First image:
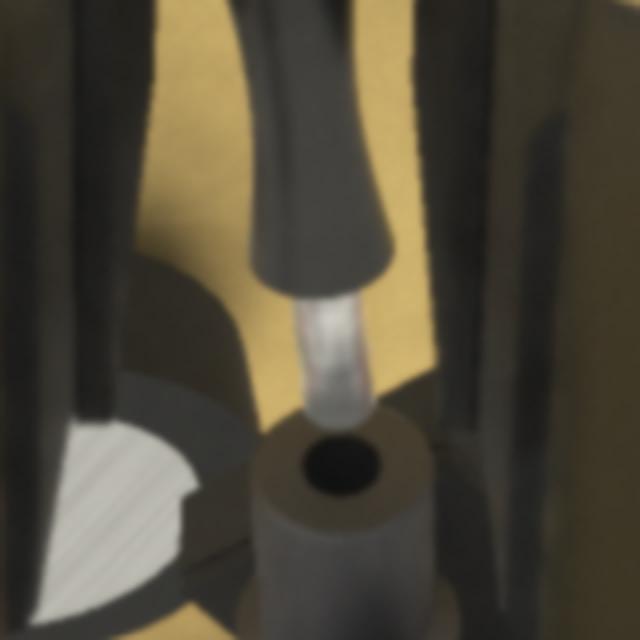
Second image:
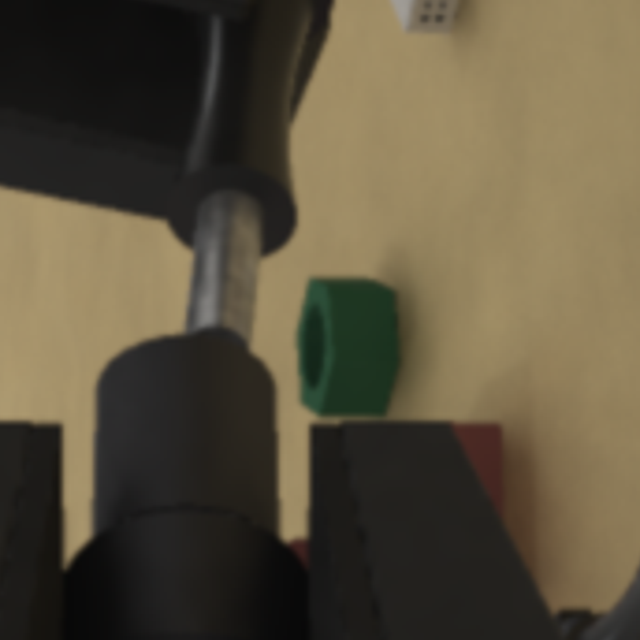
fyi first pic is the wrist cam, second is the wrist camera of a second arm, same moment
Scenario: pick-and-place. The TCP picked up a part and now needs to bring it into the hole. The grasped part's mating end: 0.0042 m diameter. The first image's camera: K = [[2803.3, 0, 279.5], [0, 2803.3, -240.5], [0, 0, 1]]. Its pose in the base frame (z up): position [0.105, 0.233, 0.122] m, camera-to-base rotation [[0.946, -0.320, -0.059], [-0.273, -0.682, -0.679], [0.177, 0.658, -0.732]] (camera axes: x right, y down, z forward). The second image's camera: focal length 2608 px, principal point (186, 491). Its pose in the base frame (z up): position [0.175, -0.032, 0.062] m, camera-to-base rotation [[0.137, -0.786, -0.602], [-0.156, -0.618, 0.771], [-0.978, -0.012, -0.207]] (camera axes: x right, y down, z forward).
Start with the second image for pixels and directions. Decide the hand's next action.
Tilt the part's tail end 5° to the left and 3° nearer to the camera, pivoting on its tip. Shift the part 2 mm to the left. Then push it straight in.
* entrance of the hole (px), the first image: (341, 465)
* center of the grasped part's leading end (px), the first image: (340, 405)
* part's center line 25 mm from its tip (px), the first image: (299, 63)
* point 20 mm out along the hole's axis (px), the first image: (331, 221)
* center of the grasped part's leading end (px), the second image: (216, 348)
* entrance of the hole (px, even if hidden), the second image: (186, 388)
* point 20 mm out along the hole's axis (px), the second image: (186, 150)
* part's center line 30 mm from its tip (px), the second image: (251, 32)
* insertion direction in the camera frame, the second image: [0.00, 0.79, -0.61]
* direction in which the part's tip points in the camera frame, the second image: [-0.09, 0.75, -0.65]
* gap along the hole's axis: 3 mm
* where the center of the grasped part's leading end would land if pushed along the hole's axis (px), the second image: (216, 388)
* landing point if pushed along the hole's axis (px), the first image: (341, 440)
